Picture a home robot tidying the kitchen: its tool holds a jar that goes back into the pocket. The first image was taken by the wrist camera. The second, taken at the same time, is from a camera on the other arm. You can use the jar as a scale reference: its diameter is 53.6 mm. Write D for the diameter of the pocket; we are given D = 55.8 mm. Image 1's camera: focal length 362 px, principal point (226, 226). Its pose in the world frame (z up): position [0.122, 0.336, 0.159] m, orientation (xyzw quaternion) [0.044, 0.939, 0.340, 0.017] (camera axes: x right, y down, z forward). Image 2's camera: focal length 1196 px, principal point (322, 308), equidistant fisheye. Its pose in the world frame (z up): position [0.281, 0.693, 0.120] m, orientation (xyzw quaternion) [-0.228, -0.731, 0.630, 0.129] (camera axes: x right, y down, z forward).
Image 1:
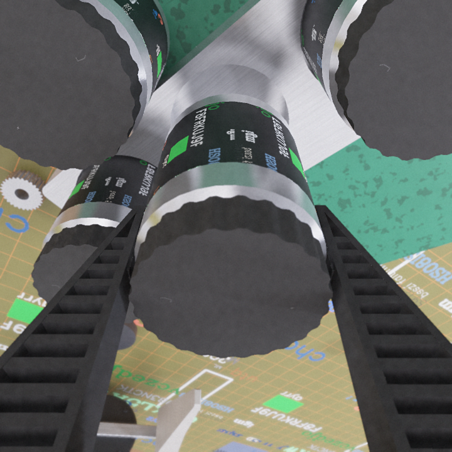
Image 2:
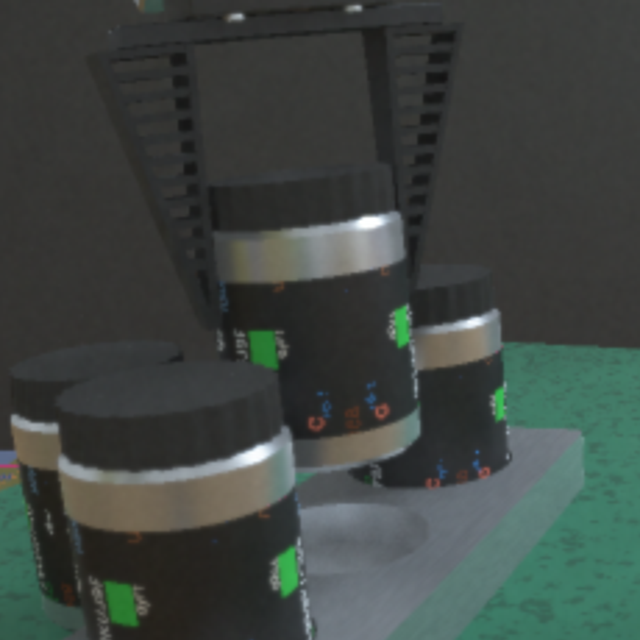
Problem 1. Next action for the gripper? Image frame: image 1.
It's lined up and straight, so guide it straight in.
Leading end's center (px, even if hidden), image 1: (230, 156)
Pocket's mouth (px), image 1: (229, 126)
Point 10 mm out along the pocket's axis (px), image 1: (229, 136)
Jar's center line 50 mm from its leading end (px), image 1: (230, 237)
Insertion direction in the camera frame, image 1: [0.00, -0.64, 0.77]
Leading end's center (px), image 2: (325, 444)
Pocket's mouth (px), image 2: (334, 536)
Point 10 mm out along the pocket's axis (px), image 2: (331, 503)
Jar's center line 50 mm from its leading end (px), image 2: (306, 268)
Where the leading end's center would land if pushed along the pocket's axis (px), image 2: (335, 537)
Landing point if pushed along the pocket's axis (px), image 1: (229, 127)

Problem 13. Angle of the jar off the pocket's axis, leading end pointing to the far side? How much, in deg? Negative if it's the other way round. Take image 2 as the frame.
0
